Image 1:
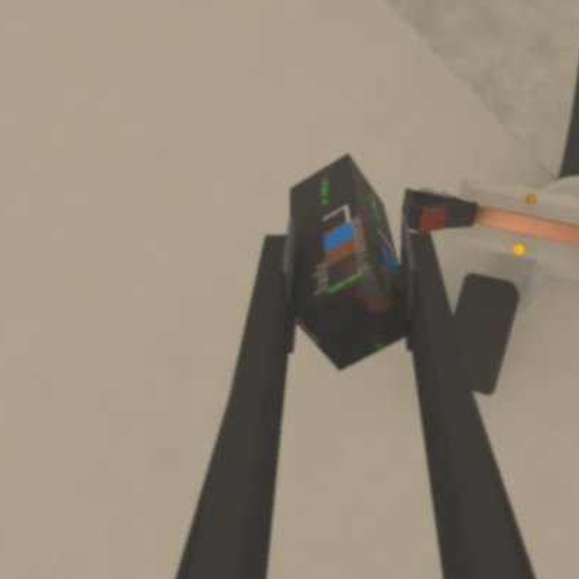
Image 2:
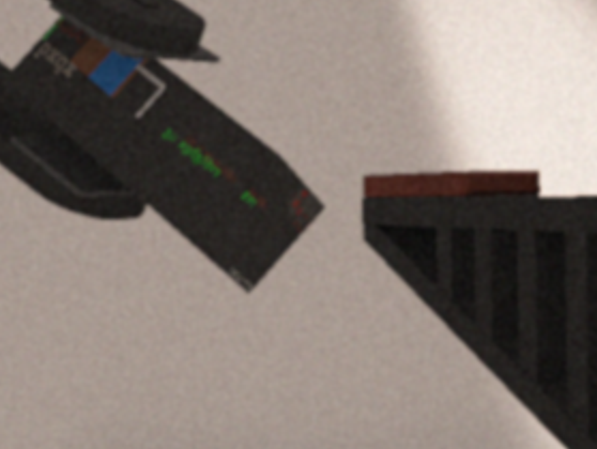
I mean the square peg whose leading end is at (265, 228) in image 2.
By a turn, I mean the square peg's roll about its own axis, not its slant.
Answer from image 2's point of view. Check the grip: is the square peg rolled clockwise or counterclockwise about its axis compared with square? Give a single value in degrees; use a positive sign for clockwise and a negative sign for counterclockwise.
+31
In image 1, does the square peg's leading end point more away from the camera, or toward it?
away
